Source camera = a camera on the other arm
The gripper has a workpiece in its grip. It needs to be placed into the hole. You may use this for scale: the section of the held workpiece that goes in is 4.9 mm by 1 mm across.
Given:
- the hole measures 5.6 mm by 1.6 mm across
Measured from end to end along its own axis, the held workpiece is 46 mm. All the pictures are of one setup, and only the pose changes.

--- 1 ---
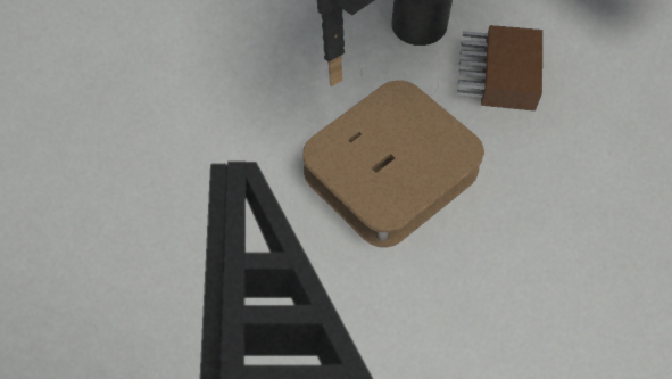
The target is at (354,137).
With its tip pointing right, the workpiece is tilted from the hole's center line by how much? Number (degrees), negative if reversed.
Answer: 4
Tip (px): (336,83)
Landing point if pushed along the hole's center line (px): (335,126)

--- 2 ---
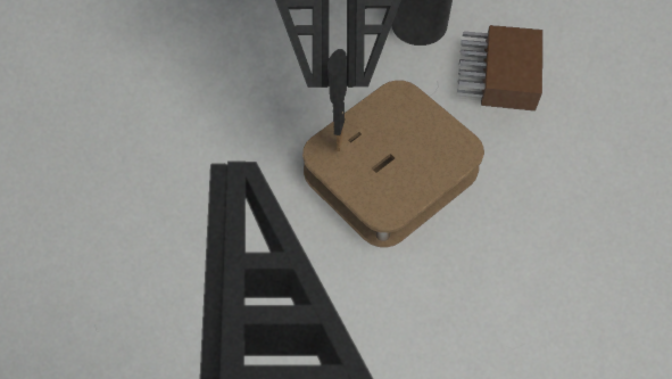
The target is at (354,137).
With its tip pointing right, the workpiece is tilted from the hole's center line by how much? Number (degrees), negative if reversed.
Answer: 2
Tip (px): (340,146)
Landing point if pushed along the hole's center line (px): (340,148)

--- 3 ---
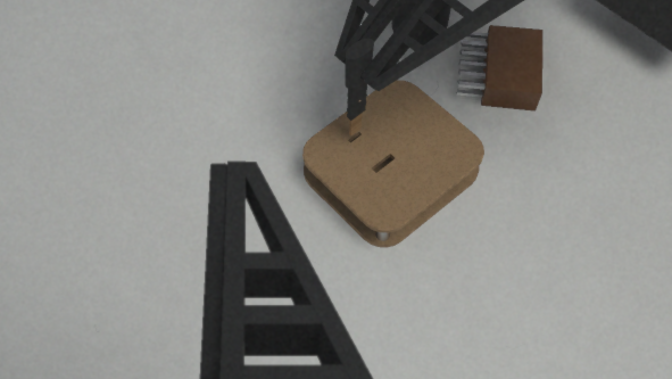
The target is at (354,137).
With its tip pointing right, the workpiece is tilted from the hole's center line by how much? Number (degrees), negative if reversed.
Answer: 0
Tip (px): (355,131)
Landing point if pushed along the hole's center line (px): (354,137)

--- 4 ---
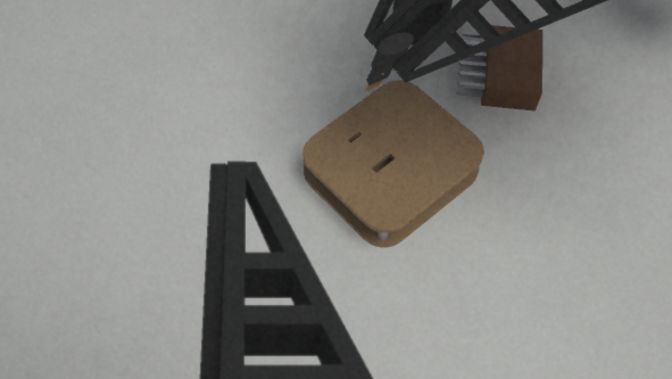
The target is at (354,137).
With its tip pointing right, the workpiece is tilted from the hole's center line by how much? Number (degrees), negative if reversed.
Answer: -7
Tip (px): (372,87)
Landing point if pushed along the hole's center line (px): (369,125)

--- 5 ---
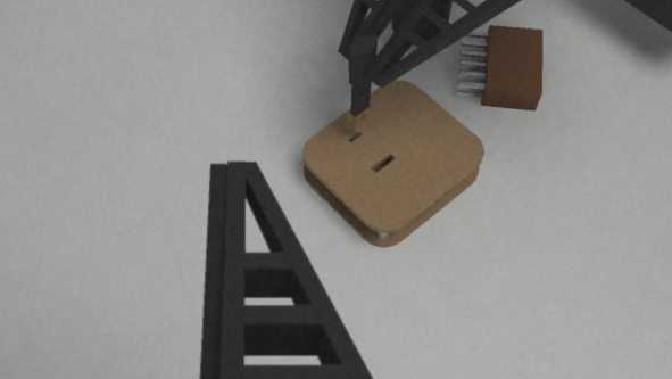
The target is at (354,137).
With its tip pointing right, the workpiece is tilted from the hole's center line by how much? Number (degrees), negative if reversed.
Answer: 0
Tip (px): (359,128)
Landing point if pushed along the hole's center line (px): (358,137)

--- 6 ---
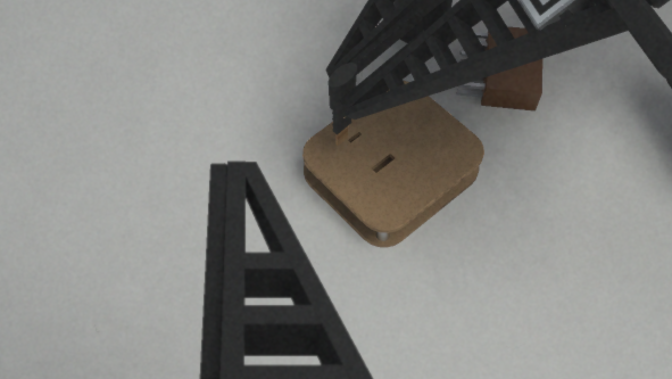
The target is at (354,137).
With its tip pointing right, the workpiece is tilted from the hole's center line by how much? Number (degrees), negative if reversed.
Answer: 0
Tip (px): (342,141)
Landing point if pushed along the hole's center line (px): (341,147)

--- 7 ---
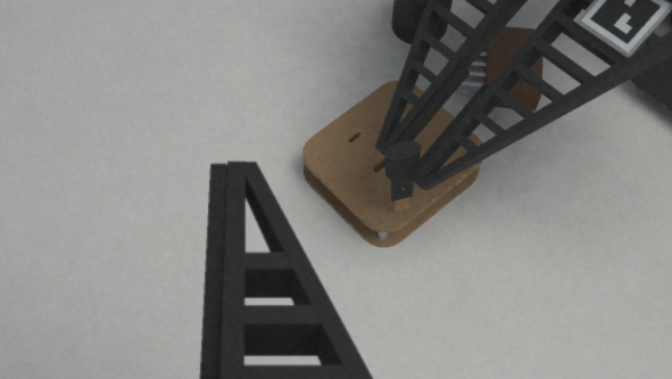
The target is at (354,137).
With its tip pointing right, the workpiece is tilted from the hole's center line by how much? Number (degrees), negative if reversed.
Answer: 4
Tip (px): (401,208)
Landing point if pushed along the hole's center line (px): (400,212)

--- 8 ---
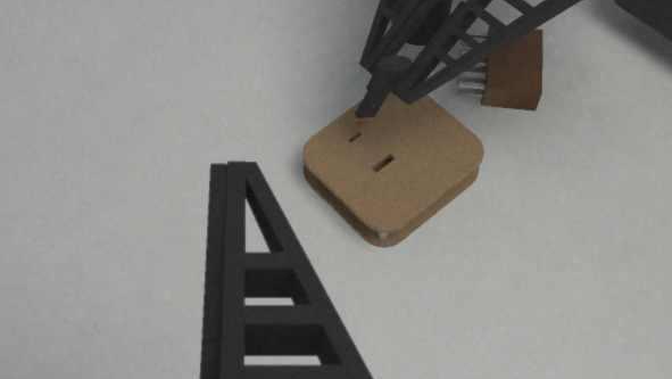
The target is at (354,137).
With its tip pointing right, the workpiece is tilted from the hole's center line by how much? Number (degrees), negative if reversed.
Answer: -14
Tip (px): (356,129)
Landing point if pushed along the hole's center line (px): (356,133)
